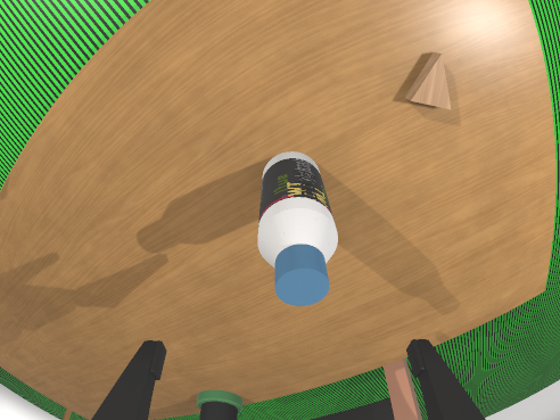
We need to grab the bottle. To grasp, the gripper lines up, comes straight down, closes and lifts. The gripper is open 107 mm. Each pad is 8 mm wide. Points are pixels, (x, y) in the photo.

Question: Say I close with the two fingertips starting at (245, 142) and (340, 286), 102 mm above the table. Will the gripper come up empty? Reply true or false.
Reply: true
